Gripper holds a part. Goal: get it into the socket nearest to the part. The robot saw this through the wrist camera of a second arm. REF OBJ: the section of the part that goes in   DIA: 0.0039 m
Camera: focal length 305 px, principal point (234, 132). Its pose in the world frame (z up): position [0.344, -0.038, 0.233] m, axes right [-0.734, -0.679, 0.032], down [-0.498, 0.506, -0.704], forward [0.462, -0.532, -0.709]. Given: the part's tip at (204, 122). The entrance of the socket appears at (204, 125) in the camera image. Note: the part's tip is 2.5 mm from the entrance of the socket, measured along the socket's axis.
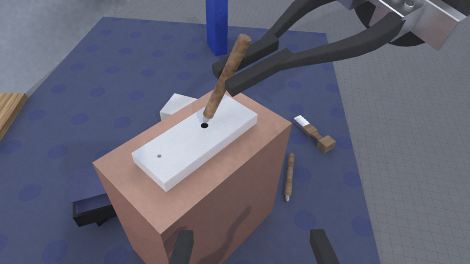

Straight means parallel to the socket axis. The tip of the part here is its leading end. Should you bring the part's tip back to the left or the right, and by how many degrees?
The right, 22°
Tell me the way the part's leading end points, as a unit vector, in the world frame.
[0.24, 0.28, -0.93]
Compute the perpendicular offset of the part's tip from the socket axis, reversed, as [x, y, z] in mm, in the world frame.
[0.1, 0.1, 0.0]
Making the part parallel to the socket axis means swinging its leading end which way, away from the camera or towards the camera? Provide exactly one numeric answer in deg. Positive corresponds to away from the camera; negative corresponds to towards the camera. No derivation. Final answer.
0
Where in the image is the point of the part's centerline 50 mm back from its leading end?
(240, 47)
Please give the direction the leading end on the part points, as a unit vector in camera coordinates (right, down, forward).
[-0.40, 0.67, 0.62]
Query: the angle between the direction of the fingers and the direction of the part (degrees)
58 degrees
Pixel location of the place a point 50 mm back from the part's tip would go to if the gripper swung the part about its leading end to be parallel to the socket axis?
(200, 40)
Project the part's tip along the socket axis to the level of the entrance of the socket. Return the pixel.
(204, 125)
